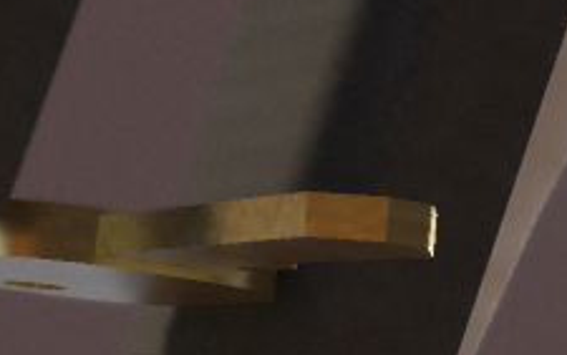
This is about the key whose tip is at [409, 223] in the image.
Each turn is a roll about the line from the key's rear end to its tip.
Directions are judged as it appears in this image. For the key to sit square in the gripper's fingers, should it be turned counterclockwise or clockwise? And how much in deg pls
15° clockwise
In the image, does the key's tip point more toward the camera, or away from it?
Toward
